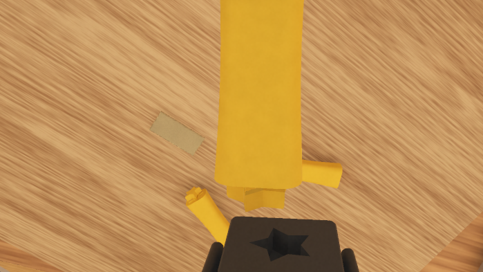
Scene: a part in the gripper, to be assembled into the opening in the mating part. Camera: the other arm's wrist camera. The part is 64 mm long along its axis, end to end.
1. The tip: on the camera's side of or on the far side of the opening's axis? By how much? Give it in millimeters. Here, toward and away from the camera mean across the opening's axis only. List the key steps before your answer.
Tip at (258, 199), opening at (282, 244)
Gap along the axis ≈ 10.1 mm
Pushed straight in, it lands at (258, 242)
Its miss has a component of 1.3 px away from the camera
Scale that way ≈ 2.5 px/mm
Offset = 1.3 / 2.5 = 0.5 mm
Answer: 0.5 mm to the far side
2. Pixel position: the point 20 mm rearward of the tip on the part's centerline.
(260, 103)
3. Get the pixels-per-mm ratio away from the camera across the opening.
2.5
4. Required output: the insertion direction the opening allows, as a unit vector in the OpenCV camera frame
[-0.03, 0.94, 0.35]
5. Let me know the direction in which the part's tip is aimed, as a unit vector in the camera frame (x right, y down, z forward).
[-0.03, 0.94, 0.35]
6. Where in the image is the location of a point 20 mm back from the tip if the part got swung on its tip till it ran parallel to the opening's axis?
(260, 103)
